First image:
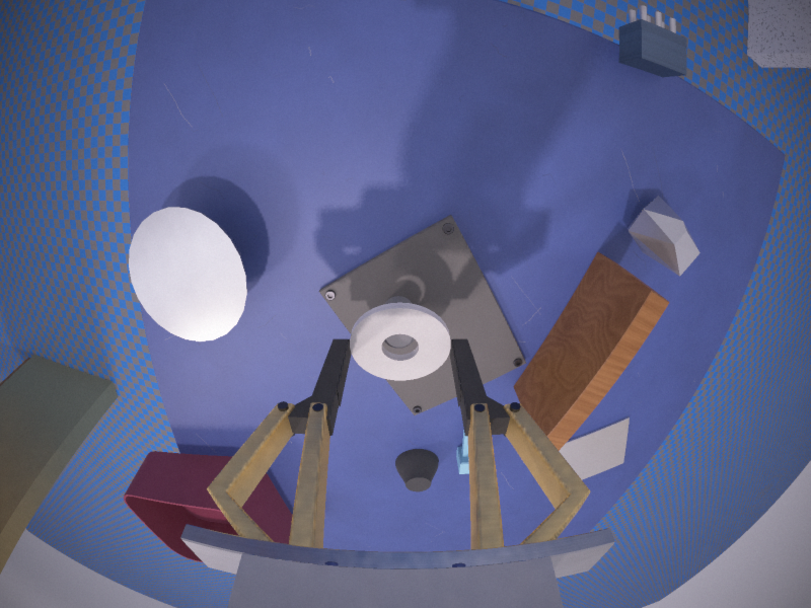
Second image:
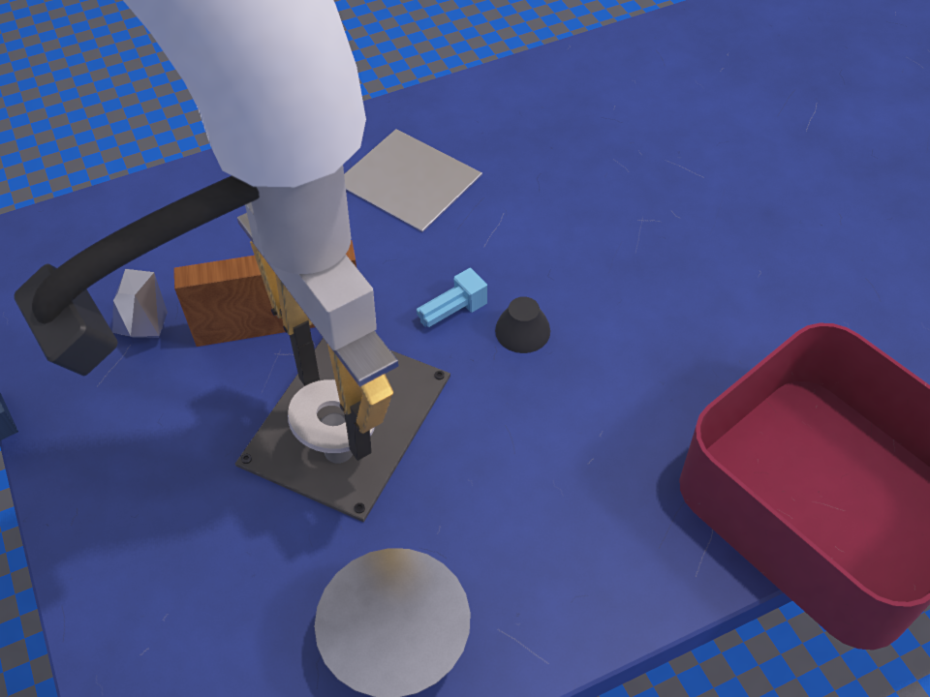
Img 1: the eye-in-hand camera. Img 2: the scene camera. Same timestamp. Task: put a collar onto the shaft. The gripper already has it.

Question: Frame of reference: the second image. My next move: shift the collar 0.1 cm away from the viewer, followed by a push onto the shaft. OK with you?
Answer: No. That move goes the wrong way. Tilt the collar's tail end 11 degrees to the left and 3 degrees toward the viewer, pivoting on its leading end. Shift the collar 0.1 cm toward the viewer. Then guide it straight on.
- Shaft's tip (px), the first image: (398, 335)
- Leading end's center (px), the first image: (400, 341)
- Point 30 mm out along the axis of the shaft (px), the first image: (399, 368)
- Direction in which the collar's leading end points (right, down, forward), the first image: [-0.01, -0.61, 0.79]
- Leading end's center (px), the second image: (332, 418)
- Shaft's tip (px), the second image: (333, 424)
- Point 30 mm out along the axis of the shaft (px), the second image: (327, 396)
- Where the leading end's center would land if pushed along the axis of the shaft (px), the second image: (333, 422)
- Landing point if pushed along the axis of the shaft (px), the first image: (400, 336)
